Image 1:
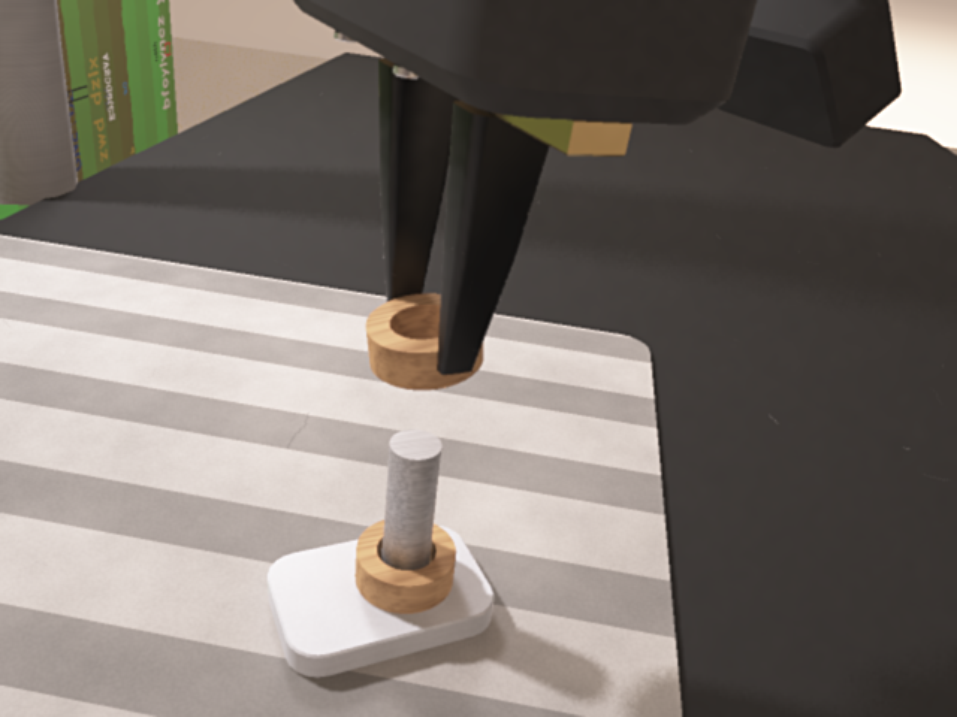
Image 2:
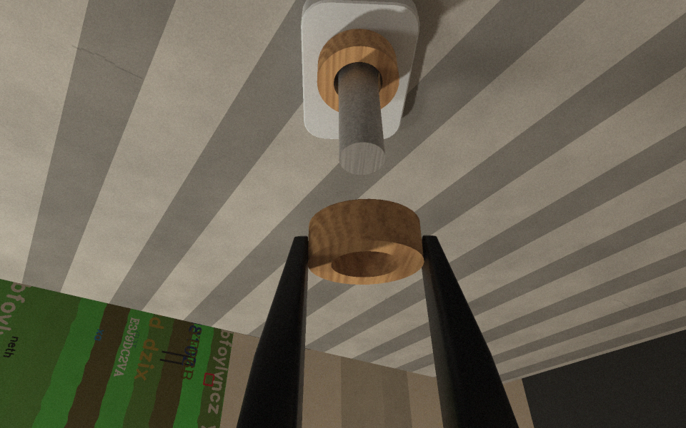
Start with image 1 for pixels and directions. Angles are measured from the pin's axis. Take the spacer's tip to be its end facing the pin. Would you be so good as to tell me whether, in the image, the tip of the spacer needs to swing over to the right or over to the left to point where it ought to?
It needs to swing 7.6° over to the left.
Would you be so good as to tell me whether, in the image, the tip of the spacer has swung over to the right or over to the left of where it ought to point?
It has swung 7.6° over to the right.
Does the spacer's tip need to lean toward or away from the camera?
It needs to lean toward the camera.
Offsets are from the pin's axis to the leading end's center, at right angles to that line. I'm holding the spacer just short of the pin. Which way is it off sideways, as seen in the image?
Right.
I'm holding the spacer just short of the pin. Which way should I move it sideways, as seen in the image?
Left.
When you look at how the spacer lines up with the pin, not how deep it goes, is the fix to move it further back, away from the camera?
No
